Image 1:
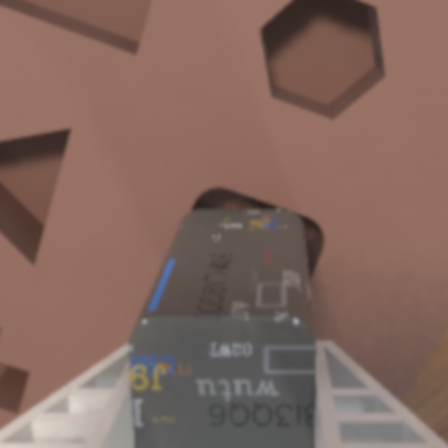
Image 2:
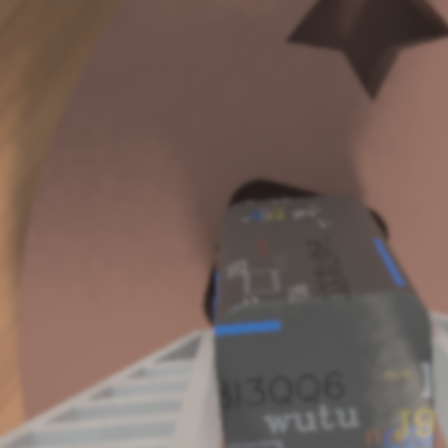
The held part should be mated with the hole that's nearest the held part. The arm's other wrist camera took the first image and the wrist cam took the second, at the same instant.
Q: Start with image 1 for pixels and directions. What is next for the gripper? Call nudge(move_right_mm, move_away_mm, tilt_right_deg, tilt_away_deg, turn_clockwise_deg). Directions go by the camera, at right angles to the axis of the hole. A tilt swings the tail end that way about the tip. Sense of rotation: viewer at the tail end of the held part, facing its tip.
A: nudge(0.4, -0.5, 1, 2, 20)
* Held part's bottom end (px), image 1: (242, 268)
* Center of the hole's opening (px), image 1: (244, 264)
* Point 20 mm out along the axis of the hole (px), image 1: (241, 298)
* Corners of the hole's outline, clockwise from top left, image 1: (201, 179), (332, 225), (285, 343), (160, 302)
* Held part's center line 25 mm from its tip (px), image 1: (236, 310)
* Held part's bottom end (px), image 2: (298, 271)
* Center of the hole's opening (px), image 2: (295, 271)
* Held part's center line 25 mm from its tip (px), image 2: (307, 312)
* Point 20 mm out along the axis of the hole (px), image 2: (301, 299)
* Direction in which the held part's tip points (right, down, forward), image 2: [-0.07, -0.29, 0.95]
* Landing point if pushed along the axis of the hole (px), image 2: (298, 269)
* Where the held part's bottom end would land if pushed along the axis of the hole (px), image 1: (242, 266)

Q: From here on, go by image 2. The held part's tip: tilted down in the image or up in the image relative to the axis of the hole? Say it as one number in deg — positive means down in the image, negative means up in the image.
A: -2
